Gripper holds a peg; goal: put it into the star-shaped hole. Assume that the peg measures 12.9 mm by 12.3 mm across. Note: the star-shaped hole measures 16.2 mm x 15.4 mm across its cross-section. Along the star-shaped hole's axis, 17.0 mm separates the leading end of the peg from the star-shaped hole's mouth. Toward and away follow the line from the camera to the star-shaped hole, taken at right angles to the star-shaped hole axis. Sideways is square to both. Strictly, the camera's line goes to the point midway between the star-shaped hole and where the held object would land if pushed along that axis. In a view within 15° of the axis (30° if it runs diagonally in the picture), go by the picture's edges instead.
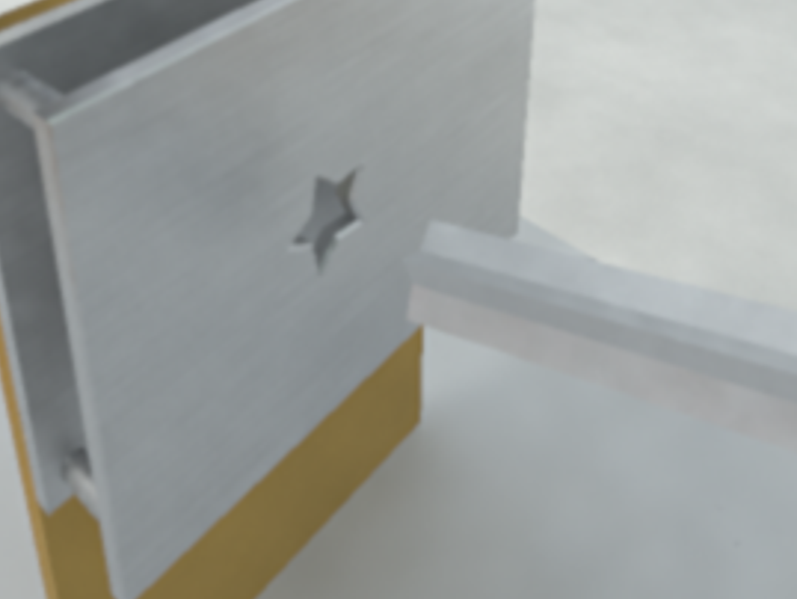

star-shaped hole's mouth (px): [331, 217]
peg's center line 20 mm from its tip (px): [583, 319]
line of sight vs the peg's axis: 65 degrees
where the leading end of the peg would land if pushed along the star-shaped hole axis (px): [325, 214]
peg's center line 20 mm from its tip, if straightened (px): [573, 358]
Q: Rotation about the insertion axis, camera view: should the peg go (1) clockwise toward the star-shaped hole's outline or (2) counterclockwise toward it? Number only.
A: 1
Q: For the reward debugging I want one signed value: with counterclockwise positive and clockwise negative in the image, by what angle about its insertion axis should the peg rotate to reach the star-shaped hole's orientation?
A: -25°
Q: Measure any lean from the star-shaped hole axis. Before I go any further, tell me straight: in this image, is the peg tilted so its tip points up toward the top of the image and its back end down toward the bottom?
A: No
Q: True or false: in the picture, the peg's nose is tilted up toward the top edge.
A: False
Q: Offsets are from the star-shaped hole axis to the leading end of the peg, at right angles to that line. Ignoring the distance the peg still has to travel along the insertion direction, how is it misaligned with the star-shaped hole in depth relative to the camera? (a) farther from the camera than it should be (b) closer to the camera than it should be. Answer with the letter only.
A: b
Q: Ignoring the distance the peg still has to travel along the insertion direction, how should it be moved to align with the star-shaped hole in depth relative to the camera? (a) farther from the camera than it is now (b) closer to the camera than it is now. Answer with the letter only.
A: a
